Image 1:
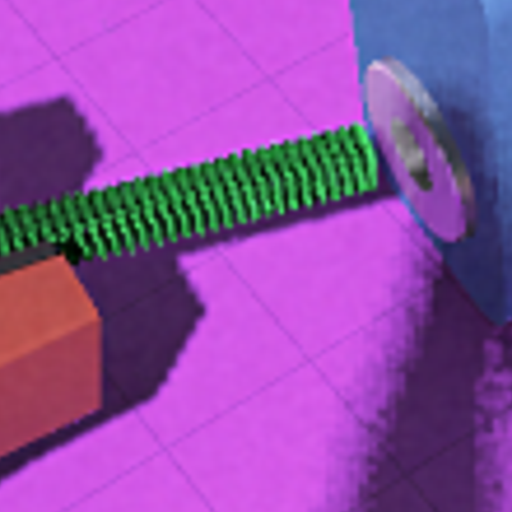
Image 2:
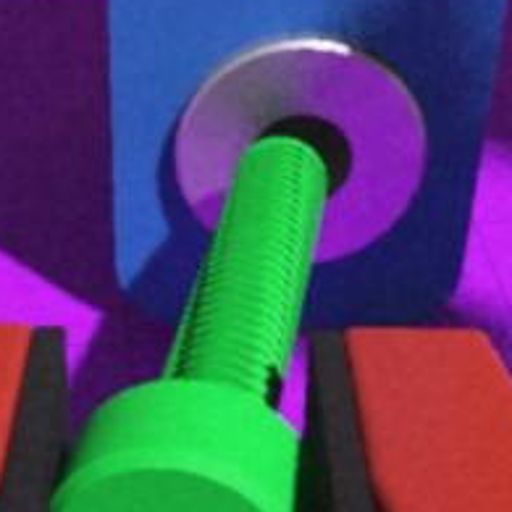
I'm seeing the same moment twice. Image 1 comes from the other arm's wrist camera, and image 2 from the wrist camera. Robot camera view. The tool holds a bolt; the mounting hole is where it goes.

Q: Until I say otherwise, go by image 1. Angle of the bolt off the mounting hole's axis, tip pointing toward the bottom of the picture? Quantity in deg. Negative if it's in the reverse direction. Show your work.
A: Tip at (366, 156)
30 mm back along its center line: (95, 223)
If it were straight, that would be at (115, 276)
The difference has a component of 56.2 px toward the top of the picture
At about 9.56 px/mm, that's 56.2 / 9.56 = 5.9 mm
Its tail end leans asin(5.9 / 30) = 11° that way, so its tip points toward the bottom of the picture
Final answer: 11
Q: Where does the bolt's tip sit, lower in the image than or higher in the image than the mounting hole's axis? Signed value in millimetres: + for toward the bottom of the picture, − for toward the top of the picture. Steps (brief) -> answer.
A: Tip at (366, 156), mounting hole at (411, 155)
Gap along the axis ≈ 4.4 mm
Pushed straight in, it lands at (402, 139)
Its miss has a component of 18.4 px toward the top of the picture
Scale that way ≈ 9.13 px/mm
Offset = 18.4 / 9.13 = 2.0 mm
Final answer: -2.0
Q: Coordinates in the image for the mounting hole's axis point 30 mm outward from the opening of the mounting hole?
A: (162, 274)
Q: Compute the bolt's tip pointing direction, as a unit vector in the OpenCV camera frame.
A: [0.91, -0.24, 0.35]
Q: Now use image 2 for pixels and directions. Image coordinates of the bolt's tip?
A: (281, 179)
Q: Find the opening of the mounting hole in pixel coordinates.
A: (301, 161)
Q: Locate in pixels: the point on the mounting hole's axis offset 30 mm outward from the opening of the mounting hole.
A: (321, 375)
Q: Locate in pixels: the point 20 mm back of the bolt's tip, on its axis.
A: (249, 291)
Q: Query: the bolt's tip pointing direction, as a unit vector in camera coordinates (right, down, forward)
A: [0.14, -0.58, 0.80]
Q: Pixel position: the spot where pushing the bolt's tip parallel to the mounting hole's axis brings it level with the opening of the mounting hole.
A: (279, 153)
